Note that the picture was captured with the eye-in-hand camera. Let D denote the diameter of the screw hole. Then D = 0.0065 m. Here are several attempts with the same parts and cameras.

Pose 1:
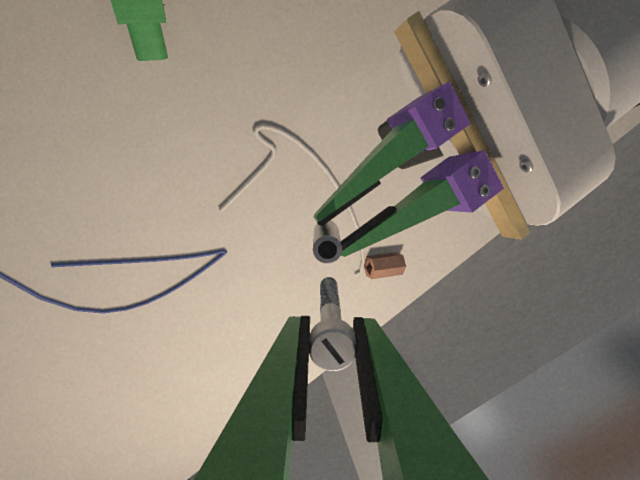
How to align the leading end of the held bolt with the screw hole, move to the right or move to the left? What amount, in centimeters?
0.0 cm

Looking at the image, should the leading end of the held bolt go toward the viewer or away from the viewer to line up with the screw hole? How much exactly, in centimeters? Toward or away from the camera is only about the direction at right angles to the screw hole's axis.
0.4 cm toward

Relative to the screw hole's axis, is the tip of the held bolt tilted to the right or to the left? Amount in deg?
0.0°

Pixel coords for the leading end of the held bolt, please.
(328, 284)

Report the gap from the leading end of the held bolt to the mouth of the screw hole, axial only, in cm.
2.0

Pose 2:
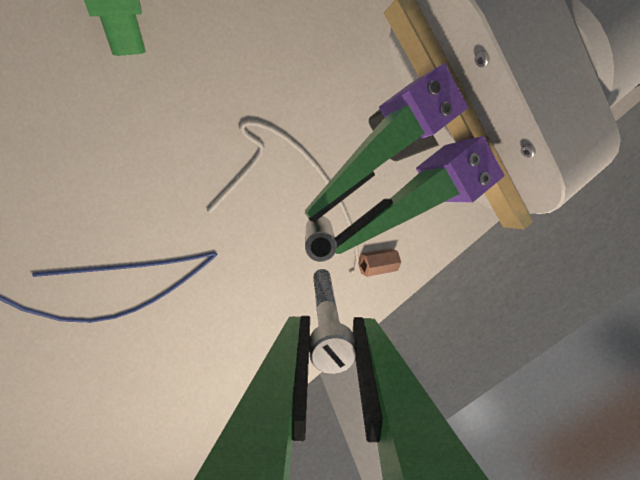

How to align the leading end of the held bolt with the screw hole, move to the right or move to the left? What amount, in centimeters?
0.1 cm right

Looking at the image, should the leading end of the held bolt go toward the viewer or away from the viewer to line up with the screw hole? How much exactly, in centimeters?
0.4 cm toward

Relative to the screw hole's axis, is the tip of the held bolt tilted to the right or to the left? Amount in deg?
1.4° left

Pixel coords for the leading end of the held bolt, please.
(321, 276)

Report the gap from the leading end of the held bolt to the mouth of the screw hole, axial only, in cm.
1.3

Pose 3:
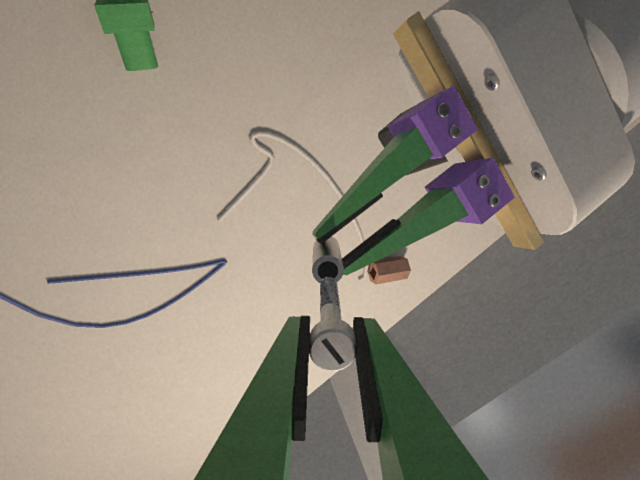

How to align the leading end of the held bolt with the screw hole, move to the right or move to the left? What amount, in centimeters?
0.0 cm

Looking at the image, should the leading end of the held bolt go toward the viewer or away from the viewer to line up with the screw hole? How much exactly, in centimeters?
0.0 cm

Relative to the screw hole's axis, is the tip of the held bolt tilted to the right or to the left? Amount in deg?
0.0°

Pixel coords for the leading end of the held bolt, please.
(328, 284)

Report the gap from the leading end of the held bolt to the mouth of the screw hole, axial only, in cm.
1.1

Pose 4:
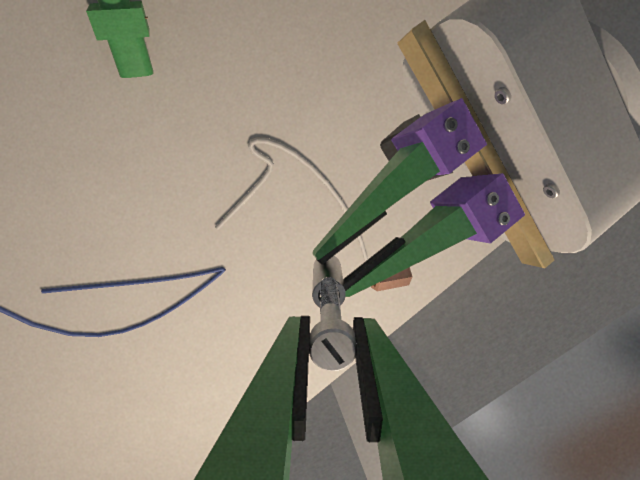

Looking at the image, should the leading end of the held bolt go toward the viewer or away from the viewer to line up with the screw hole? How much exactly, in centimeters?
0.5 cm away

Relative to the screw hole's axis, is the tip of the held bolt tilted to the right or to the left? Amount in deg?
0.0°

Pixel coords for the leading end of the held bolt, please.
(328, 284)

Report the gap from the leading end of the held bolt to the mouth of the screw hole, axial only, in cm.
0.3

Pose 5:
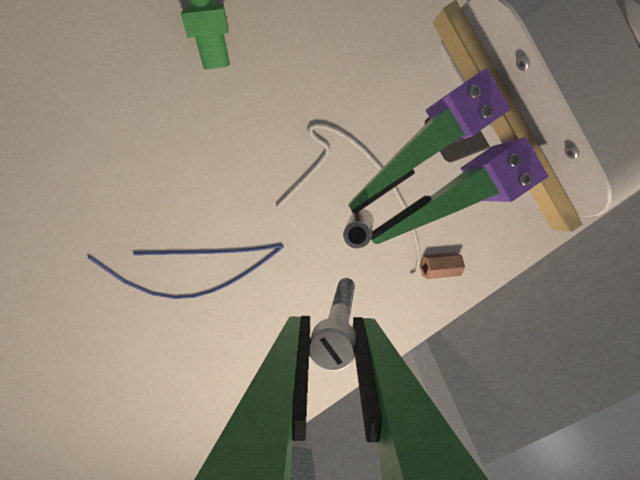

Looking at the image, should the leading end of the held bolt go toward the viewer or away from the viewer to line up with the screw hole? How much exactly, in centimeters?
0.7 cm toward

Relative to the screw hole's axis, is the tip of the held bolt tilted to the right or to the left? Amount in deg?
1.0° left

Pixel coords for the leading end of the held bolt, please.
(346, 285)

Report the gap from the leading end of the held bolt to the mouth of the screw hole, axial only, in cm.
2.8

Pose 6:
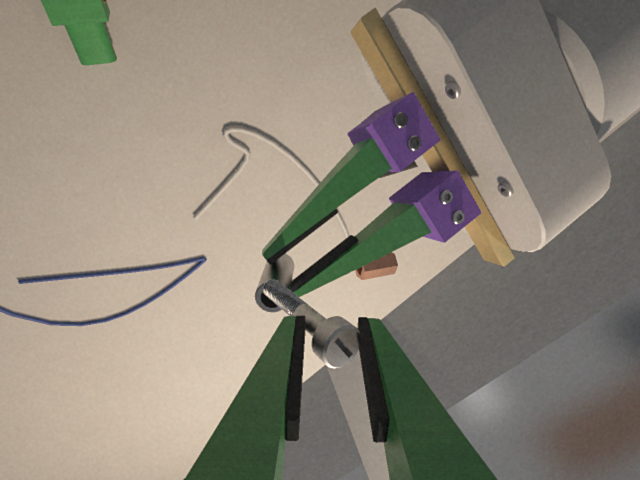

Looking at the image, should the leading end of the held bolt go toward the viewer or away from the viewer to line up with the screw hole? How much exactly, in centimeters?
0.5 cm away

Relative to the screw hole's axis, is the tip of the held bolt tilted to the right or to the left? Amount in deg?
31.4° left

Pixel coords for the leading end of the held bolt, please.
(270, 286)

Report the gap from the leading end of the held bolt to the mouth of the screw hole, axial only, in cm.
0.4

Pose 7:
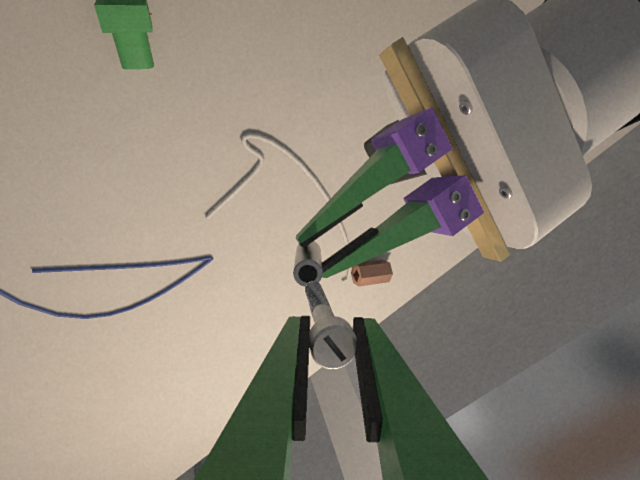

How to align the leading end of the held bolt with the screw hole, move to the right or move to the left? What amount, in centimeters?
0.2 cm left

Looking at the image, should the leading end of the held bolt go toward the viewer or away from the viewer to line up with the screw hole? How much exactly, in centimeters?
0.3 cm away

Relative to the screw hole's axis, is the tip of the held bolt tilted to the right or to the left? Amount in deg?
7.0° left

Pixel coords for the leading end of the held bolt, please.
(313, 288)

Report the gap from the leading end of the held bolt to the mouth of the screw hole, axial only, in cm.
1.9

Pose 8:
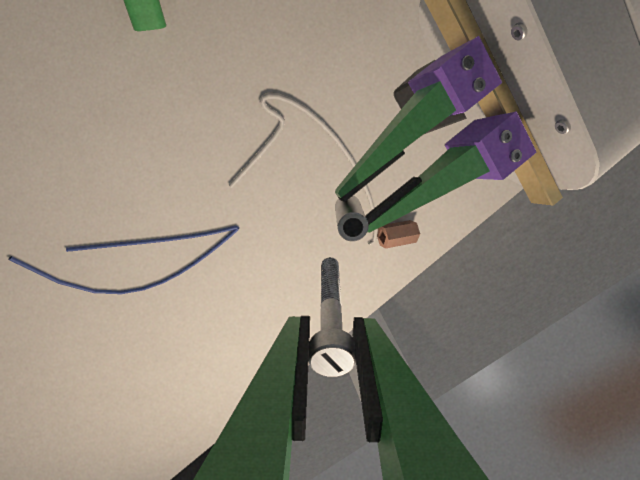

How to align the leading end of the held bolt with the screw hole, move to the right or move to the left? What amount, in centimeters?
0.8 cm right

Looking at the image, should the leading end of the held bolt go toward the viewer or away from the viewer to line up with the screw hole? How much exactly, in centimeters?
0.3 cm toward

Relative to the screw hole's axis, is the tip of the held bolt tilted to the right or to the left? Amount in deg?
2.2° right

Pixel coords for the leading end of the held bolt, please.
(330, 264)

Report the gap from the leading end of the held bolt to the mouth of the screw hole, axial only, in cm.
1.9
